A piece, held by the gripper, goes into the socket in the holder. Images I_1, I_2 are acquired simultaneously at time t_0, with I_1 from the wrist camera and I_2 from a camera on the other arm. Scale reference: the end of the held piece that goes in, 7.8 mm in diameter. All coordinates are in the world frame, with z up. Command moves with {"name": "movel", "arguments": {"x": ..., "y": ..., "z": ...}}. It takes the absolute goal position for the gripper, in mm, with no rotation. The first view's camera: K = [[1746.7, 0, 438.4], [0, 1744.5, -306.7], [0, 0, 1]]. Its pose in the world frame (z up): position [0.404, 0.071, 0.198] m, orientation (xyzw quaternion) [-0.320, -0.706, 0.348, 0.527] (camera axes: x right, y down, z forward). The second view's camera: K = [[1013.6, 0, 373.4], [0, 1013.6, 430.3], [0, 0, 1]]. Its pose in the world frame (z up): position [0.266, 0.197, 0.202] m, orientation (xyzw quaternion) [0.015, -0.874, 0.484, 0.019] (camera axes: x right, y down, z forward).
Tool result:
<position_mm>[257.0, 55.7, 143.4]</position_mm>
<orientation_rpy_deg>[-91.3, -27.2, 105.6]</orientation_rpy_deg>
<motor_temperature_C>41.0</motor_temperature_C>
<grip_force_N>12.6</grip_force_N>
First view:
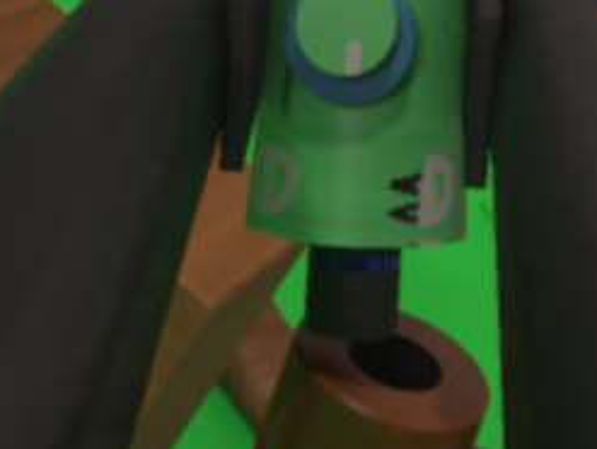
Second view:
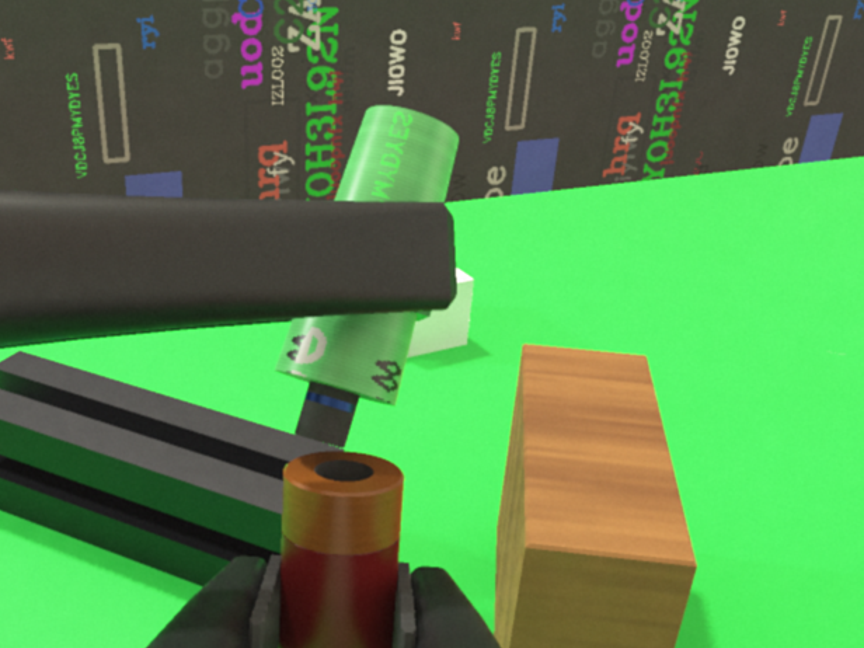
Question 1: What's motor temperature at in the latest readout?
41.0 C
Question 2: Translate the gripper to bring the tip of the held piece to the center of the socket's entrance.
{"name": "movel", "arguments": {"x": 253.1, "y": 60.1, "z": 141.4}}
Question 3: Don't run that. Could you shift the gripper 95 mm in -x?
{"name": "movel", "arguments": {"x": 162.0, "y": 55.7, "z": 143.4}}
